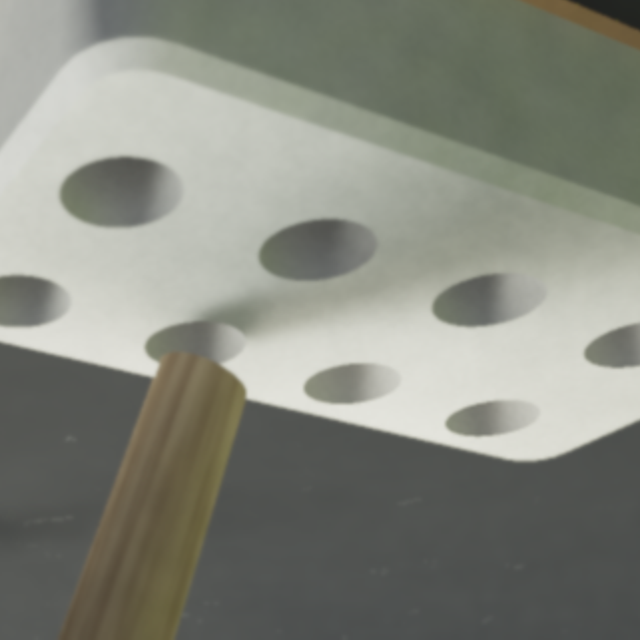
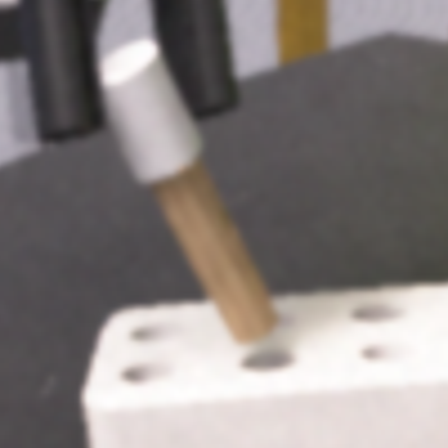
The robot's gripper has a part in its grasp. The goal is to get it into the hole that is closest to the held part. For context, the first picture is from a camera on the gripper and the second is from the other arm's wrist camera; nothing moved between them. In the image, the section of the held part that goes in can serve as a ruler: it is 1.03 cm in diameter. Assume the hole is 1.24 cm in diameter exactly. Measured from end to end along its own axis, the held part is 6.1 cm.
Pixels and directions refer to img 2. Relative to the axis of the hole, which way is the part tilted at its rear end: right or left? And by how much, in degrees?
Left, 20 deg
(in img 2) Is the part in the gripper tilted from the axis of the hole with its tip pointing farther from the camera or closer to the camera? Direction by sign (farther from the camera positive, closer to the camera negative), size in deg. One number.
13
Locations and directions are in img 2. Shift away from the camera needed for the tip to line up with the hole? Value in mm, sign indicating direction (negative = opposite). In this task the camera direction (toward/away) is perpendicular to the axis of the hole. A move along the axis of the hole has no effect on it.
-4
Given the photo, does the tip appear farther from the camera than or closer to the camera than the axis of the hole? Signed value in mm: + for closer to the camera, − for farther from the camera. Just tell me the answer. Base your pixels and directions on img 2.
-4
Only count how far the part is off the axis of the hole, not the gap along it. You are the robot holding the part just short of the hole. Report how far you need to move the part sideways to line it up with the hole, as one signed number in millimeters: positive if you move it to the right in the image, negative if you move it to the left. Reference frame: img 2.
+2 mm
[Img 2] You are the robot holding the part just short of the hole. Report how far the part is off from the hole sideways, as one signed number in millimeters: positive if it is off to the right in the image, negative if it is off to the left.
-2 mm
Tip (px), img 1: (202, 377)
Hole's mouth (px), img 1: (194, 345)
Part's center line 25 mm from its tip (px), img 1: (128, 601)
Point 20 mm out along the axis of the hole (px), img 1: (216, 519)
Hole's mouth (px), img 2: (268, 362)
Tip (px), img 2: (255, 327)
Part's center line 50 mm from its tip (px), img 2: (146, 115)
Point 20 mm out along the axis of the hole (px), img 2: (262, 264)
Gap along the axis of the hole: 6 mm
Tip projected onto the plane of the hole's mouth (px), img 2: (258, 356)
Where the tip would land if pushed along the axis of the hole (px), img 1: (196, 329)
